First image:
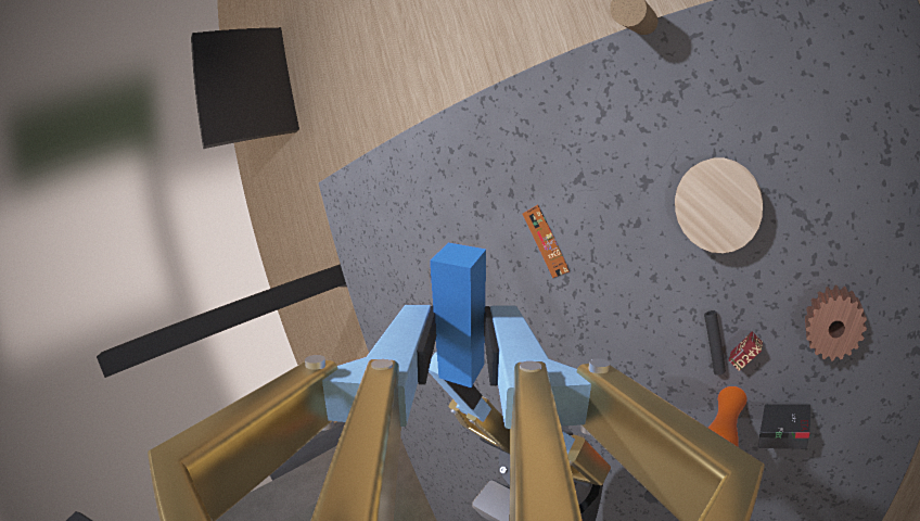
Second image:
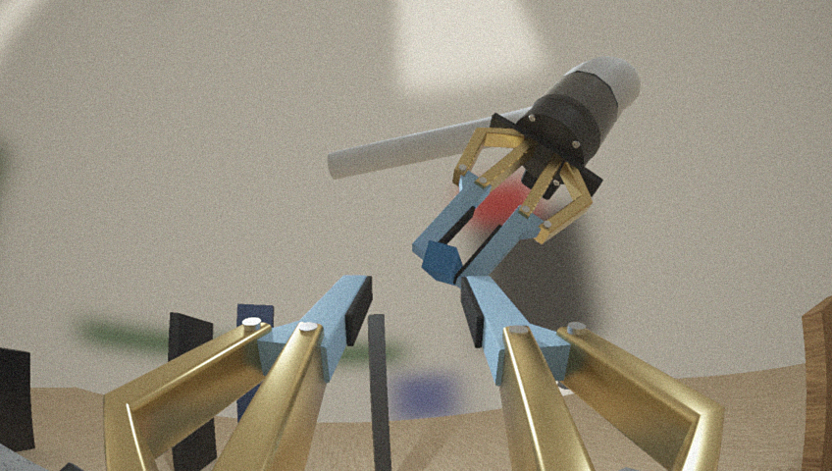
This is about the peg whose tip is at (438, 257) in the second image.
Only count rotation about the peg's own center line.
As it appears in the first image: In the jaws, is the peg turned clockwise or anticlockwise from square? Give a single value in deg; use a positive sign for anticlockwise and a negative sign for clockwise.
-22
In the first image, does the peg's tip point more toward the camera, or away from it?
away
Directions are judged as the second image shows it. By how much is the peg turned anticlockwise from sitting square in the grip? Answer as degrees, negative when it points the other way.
+22
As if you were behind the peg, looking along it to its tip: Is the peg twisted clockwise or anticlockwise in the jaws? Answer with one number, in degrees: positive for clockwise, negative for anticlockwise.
+22
